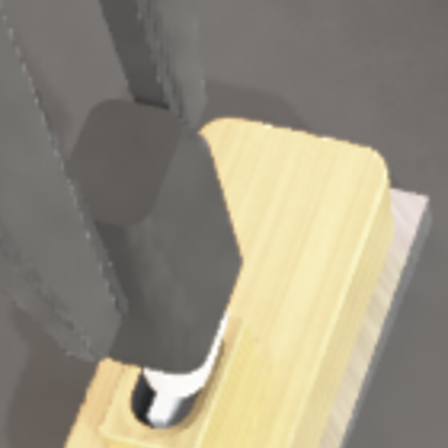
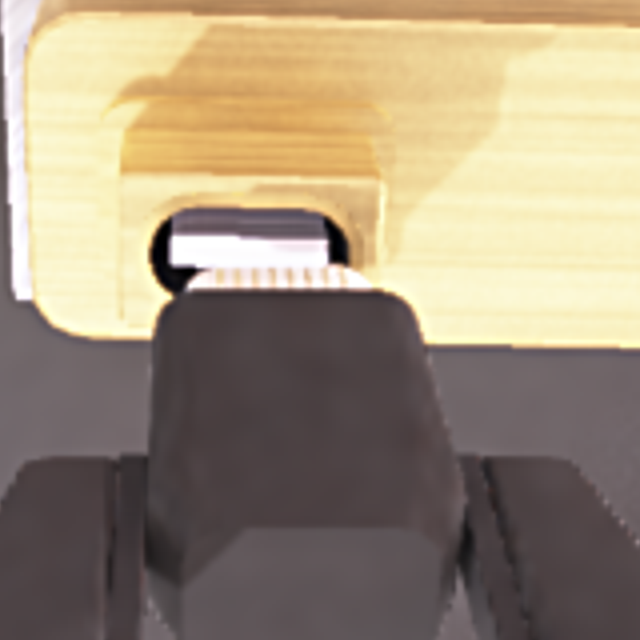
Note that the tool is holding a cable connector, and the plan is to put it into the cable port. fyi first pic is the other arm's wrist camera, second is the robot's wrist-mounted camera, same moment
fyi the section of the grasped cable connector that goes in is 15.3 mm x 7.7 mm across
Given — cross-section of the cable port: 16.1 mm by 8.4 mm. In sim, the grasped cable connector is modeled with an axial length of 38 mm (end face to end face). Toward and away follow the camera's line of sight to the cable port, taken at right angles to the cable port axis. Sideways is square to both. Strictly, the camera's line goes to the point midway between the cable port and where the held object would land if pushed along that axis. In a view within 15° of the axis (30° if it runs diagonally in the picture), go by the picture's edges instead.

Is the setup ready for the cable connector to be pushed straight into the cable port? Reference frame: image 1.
Not yet. Move the cable connector 3.1 mm to the left. Then guide it straight in.
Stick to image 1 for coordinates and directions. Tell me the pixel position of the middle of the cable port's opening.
[172, 373]
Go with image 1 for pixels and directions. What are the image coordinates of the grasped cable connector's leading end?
[188, 343]
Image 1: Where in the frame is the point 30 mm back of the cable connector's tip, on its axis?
[136, 207]
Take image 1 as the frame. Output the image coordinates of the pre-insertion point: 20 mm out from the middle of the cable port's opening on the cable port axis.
[139, 291]
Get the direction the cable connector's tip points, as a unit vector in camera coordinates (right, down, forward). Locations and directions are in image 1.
[0.06, 0.37, 0.93]
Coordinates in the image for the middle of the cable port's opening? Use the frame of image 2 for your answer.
[249, 256]
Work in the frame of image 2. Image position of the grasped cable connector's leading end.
[278, 310]
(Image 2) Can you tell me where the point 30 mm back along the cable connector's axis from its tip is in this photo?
[301, 524]
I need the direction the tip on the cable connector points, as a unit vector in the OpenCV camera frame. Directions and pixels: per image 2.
[-0.03, -0.55, 0.84]
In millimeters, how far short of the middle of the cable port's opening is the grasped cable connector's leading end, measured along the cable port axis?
4.8 mm
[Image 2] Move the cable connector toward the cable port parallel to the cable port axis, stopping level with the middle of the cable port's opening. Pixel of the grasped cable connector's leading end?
[275, 283]
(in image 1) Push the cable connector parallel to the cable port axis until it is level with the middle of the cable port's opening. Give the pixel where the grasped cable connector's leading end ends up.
[195, 362]
